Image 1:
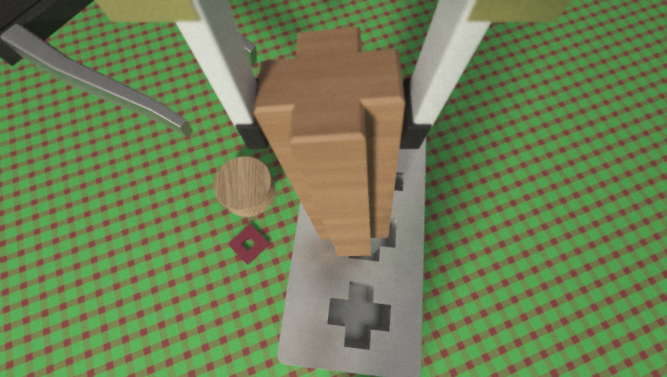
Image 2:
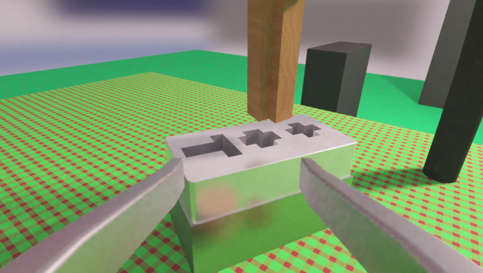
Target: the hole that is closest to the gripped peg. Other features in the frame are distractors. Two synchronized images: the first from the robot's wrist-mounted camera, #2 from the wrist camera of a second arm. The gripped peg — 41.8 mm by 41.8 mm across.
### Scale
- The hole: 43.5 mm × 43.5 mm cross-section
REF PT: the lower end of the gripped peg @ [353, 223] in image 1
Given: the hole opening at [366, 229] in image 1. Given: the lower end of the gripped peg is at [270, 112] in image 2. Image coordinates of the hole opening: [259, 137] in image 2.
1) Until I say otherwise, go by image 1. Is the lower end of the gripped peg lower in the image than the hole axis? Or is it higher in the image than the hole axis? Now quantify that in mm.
2.8 mm lower
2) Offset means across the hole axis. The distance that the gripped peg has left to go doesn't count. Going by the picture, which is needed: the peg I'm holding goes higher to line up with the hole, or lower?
higher
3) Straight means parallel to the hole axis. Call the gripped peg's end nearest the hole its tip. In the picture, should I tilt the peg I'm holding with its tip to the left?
Yes
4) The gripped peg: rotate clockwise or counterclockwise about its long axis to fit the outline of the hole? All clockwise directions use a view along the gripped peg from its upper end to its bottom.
clockwise
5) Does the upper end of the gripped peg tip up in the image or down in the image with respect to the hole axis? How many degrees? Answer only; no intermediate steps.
7° up
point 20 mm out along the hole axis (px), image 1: [369, 223]
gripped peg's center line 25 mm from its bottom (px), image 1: [351, 209]
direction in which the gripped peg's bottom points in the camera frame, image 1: [0.12, 0.43, 0.90]
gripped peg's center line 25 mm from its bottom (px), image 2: [271, 89]
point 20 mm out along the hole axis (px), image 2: [260, 120]
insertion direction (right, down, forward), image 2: [-0.02, 0.90, 0.43]
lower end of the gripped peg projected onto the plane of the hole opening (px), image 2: [268, 141]
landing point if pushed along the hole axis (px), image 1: [351, 233]
